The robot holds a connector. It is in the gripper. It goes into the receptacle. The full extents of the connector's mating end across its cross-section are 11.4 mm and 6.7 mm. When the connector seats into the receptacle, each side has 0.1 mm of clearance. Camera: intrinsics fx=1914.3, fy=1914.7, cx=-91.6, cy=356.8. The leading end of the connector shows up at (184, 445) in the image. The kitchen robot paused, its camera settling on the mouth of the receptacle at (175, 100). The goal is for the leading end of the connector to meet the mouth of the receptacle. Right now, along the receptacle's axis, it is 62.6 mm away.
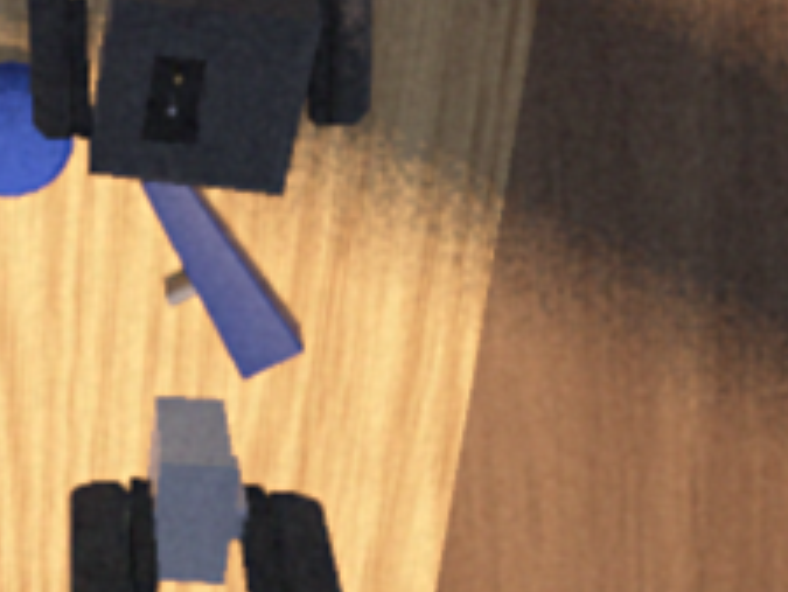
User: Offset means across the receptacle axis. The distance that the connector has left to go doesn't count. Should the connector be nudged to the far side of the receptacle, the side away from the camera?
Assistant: No
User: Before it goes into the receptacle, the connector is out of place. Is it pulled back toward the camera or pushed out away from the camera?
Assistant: Pushed out
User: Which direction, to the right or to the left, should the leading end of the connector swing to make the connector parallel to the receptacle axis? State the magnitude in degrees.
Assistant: right, 2°
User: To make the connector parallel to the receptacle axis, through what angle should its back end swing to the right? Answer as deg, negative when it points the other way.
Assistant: -2
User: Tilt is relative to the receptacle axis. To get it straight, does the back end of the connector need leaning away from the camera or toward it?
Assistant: Away from the camera
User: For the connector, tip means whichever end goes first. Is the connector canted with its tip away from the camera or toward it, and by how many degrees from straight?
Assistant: Tip away from the camera, 5°
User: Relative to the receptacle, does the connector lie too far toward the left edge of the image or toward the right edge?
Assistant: It lies too far toward the left edge.
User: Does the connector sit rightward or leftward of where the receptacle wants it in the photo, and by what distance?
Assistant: Leftward, 1.4 mm
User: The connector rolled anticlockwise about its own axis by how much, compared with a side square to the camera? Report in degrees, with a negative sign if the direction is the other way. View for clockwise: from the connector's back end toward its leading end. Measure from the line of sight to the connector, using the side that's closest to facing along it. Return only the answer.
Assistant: -11
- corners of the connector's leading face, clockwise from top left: (155, 393), (224, 397), (212, 497), (144, 493)
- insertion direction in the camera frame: [0.09, -0.55, 0.83]
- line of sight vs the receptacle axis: 26°
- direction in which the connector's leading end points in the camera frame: [0.07, -0.47, 0.88]
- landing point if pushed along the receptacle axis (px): (167, 151)
